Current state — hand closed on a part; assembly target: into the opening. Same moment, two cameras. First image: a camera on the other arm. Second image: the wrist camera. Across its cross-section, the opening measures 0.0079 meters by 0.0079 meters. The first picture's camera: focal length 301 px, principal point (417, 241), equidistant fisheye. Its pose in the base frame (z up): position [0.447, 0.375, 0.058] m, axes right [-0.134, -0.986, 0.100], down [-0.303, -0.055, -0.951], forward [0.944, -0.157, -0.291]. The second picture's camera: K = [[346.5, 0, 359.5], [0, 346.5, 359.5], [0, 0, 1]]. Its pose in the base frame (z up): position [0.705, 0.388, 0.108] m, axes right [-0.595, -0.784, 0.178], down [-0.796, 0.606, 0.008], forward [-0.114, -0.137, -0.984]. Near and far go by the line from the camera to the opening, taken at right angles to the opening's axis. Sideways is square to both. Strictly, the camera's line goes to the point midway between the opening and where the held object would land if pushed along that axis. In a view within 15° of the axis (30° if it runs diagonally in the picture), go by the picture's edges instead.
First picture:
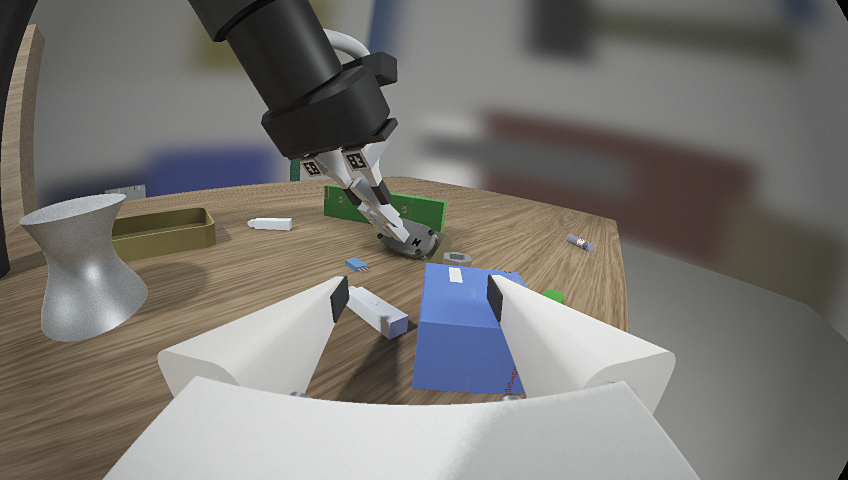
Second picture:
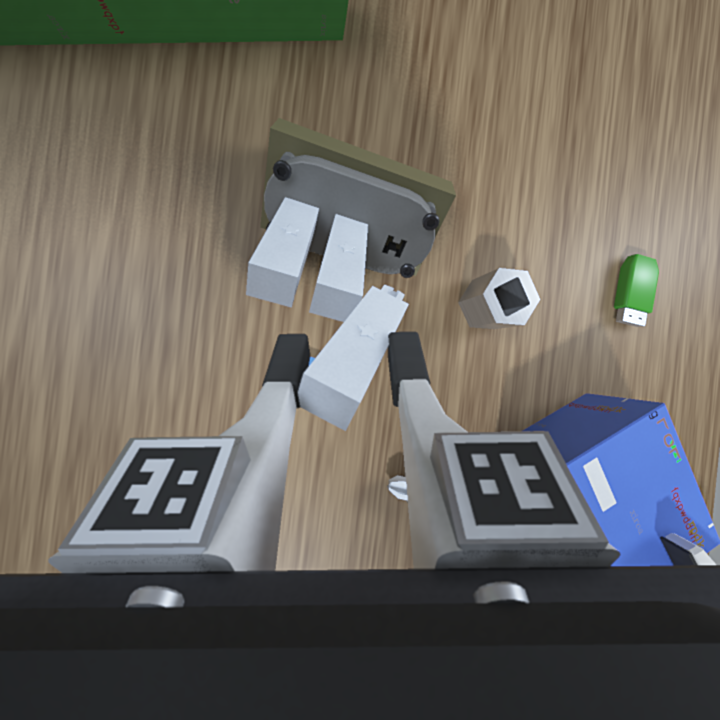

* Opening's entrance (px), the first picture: (416, 242)
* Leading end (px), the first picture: (401, 226)
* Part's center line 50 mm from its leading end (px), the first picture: (361, 188)
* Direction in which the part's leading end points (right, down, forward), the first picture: [0.63, 0.62, 0.47]
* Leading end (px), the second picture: (393, 293)
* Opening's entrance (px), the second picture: (394, 246)
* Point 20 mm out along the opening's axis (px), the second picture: (394, 274)
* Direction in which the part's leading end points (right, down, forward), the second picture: [0.35, -0.58, 0.73]
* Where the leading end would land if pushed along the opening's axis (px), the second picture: (393, 250)
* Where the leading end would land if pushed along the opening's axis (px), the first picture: (415, 243)
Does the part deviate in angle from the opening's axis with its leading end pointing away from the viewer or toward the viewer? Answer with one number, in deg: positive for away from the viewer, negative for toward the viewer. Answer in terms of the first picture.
-18
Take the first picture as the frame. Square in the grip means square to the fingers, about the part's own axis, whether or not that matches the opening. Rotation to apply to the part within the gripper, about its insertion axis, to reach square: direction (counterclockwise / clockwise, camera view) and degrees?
counterclockwise, 20°
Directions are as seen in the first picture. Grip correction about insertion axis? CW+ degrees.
-20°
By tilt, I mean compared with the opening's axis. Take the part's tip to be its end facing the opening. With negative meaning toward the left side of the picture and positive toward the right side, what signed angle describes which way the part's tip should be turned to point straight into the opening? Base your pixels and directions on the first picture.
-4°
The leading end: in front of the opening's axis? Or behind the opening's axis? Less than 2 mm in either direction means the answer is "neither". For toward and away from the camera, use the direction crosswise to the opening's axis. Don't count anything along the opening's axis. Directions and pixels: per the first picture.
neither
